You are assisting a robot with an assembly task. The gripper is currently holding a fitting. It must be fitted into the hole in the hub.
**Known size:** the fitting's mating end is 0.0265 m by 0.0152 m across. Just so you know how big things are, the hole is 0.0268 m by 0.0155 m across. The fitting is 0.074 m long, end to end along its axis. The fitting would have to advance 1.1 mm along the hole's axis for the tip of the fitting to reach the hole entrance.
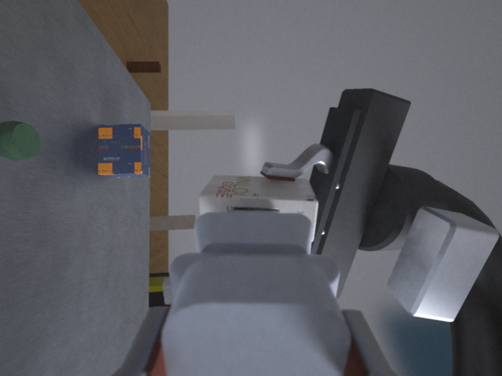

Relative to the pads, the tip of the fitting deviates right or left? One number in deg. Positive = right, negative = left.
0.0
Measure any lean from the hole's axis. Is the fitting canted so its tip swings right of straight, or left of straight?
Left
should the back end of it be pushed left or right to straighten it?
left
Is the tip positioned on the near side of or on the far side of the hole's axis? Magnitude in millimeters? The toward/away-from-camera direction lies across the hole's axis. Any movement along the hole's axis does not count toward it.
0 mm
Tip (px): x=252, y=222
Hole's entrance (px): x=252, y=221
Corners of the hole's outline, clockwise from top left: x=228, y=207, x=278, y=209, x=276, y=235, x=228, y=232
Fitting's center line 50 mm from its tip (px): x=254, y=291
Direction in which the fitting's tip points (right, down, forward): [0.00, -0.35, 0.94]
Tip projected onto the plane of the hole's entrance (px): x=252, y=221
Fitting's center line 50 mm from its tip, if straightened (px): x=242, y=291
